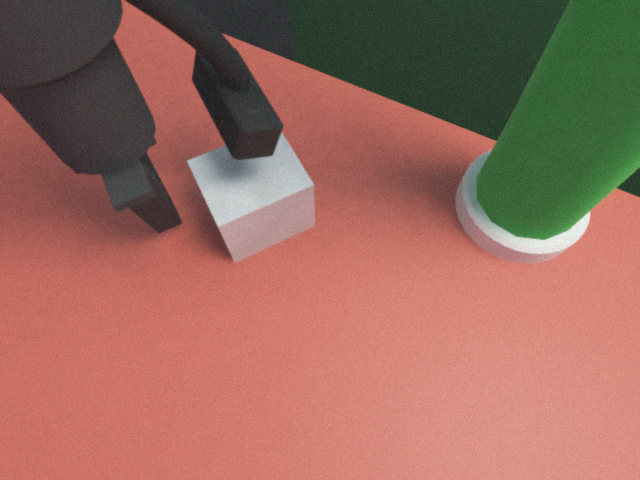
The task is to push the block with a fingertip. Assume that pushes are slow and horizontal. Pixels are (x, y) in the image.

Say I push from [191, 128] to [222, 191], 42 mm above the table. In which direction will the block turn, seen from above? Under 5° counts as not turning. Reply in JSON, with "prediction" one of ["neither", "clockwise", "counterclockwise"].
{"prediction": "counterclockwise"}
